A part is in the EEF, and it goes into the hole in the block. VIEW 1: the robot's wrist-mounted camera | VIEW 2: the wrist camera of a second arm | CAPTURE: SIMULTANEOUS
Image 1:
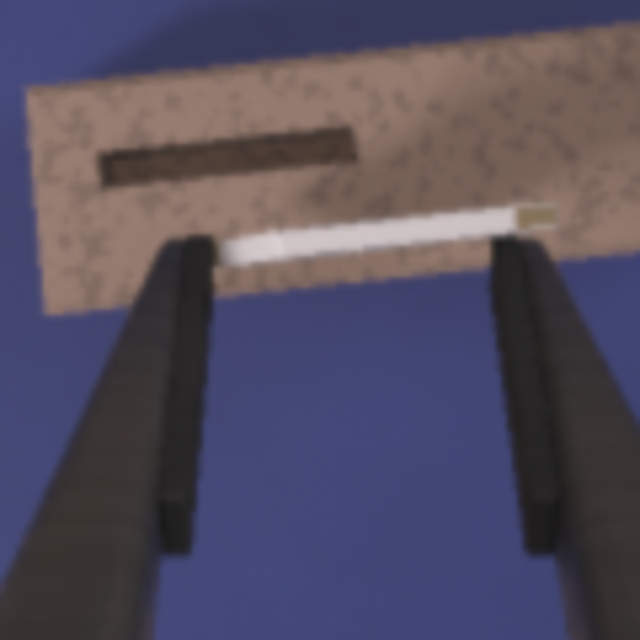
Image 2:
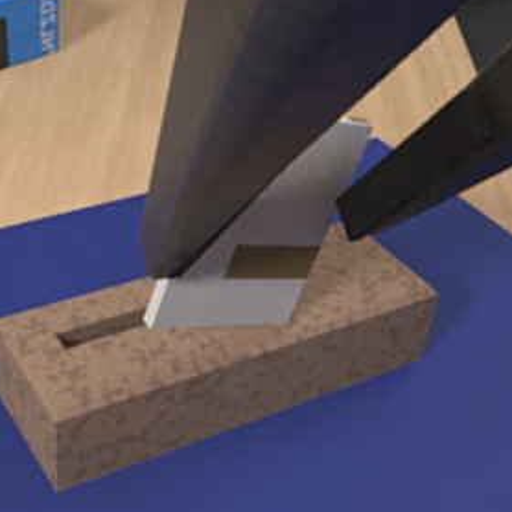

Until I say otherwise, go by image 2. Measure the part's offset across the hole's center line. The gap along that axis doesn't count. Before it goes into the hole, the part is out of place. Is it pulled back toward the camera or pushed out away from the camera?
Pulled back

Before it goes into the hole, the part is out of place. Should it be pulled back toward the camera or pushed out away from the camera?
Pushed out

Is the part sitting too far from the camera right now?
No

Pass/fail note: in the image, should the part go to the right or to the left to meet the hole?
To the left

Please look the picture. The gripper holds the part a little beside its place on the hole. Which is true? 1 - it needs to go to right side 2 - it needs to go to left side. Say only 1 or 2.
2

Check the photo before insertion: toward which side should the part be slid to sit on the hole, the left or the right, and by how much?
The left, 11 mm

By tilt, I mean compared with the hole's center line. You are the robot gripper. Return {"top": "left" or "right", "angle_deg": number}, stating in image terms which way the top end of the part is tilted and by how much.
{"top": "right", "angle_deg": 15}

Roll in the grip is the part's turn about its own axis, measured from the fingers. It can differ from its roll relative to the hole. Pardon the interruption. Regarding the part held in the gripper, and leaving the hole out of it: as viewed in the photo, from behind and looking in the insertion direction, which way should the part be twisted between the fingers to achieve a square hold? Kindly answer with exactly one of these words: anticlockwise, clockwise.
clockwise

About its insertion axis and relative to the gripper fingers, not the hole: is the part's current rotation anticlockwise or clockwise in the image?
anticlockwise

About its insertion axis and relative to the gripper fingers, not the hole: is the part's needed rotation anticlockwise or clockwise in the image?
clockwise

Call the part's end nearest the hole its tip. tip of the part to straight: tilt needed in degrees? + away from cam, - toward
+9°

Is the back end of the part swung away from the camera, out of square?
Yes
